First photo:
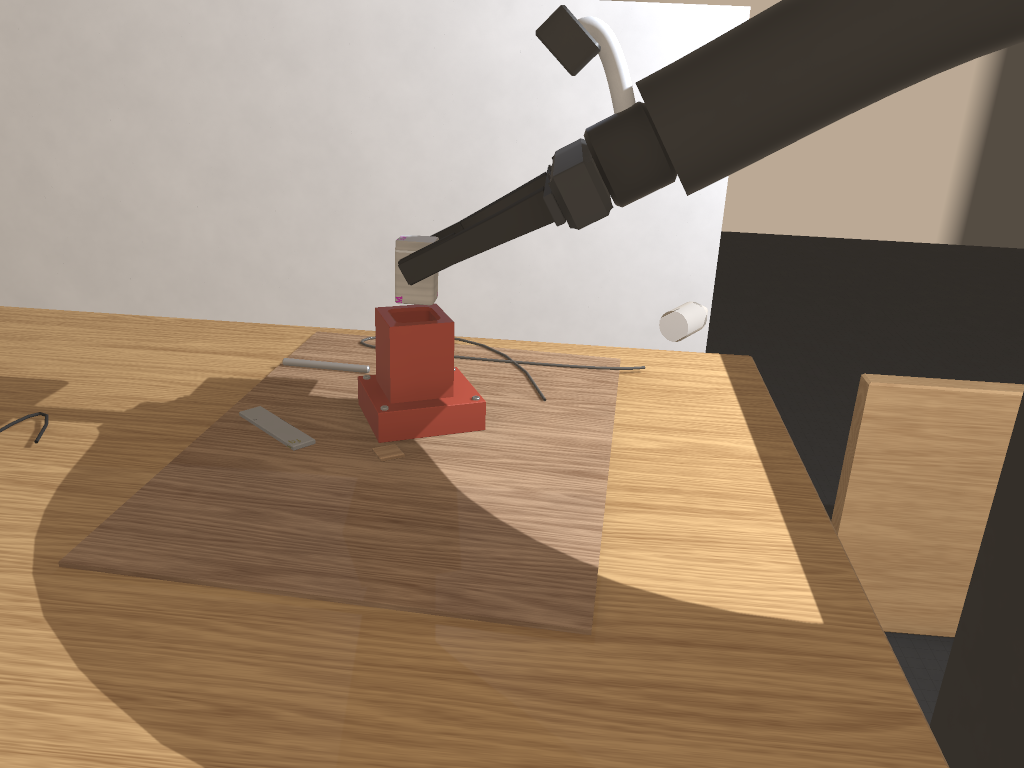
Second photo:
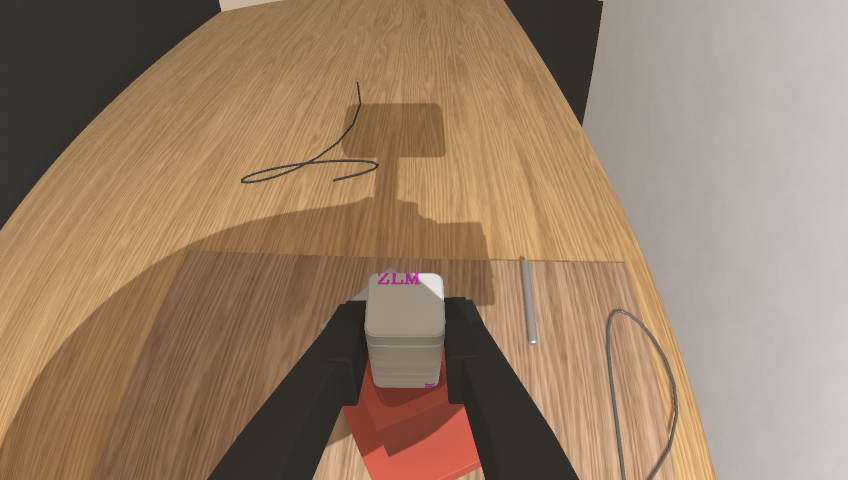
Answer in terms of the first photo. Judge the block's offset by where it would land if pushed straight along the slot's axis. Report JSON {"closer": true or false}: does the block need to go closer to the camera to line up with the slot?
{"closer": true}
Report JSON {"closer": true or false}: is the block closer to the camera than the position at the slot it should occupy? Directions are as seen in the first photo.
{"closer": false}
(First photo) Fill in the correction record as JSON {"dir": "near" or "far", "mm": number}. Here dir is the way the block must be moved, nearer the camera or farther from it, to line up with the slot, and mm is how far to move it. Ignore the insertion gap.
{"dir": "near", "mm": 1}
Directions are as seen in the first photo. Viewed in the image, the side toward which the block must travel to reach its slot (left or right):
Left
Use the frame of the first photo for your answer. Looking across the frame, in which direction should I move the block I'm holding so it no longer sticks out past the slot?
To the left.
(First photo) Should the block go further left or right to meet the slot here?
left
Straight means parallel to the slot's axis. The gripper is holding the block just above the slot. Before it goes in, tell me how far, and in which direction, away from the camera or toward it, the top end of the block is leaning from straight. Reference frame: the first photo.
4 degrees, away from the camera
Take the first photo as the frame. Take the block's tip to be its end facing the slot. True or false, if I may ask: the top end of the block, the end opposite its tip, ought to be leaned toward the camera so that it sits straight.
True
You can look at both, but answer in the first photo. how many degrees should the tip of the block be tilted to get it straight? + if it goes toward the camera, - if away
-4°
